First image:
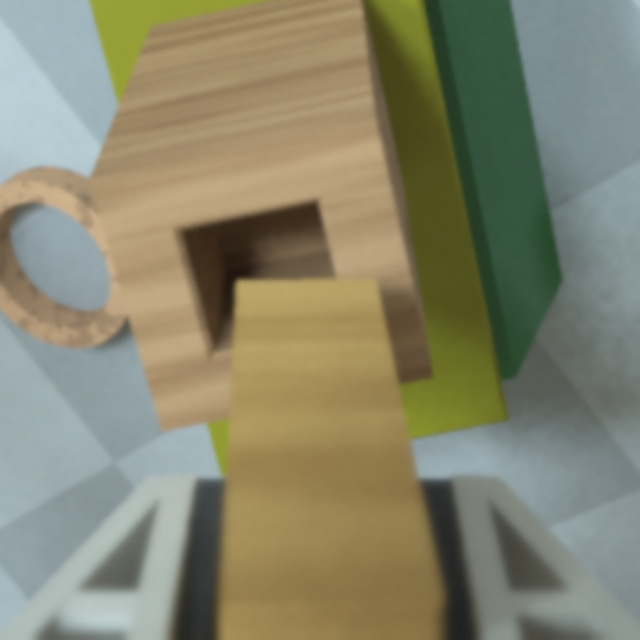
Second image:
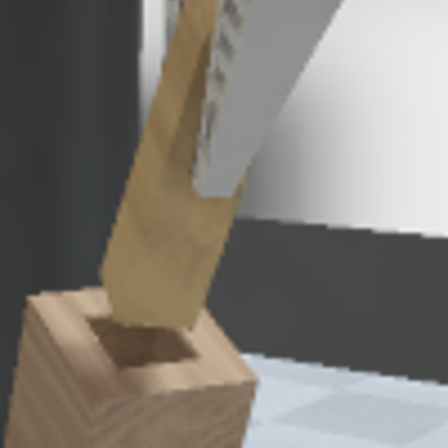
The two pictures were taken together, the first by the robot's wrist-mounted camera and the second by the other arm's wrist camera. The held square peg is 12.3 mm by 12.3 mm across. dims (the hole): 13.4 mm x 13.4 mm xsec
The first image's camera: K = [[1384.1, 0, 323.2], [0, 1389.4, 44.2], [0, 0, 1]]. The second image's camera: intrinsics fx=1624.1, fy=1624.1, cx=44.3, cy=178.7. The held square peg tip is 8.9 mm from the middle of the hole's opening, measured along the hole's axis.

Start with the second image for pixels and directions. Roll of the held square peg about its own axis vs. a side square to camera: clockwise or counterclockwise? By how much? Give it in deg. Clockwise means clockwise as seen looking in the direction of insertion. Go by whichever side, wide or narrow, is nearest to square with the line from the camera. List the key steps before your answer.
Across its leading end, its midline runs from [109, 299] to [181, 307]
Square to the camera, that would run from [109, 291] to [181, 315]
So it's rolled about 22° counterclockwise
Final answer: counterclockwise, 22 degrees
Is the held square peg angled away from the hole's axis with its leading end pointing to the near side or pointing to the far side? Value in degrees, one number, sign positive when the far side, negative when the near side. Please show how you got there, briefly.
Leading end at [145, 303]
20 mm back along its center line: [181, 192]
If it were straight, that would be at [168, 189]
The difference has a component of 0.3 px to the near side
At about 3.34 px/mm, that's 0.3 / 3.34 = 0.1 mm
Its rear end leans asin(0.1 / 20) = 0° that way
Final answer: 0
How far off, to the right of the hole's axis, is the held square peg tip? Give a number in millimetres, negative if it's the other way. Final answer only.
-0.3
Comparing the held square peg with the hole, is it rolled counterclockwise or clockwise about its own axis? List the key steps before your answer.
Across its leading end, its midline runs from [109, 299] to [181, 307]
Matched to the hole, that would run from [111, 304] to [178, 302]
So it's rolled about 12° clockwise
Final answer: clockwise
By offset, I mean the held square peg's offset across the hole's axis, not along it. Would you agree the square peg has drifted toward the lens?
Yes
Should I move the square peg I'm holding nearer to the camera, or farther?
I should move it farther.
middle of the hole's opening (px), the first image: [265, 281]
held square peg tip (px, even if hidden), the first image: [306, 342]
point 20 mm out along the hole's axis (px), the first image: [256, 392]
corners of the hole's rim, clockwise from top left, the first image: [180, 232], [318, 203], [348, 328], [213, 356]
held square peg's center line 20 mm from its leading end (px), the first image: [314, 451]
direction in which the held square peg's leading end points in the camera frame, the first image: [-0.04, -0.20, 0.98]
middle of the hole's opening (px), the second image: [141, 336]
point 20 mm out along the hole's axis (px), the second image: [163, 227]
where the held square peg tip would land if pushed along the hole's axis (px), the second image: [135, 351]
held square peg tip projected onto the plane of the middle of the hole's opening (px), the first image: [307, 296]
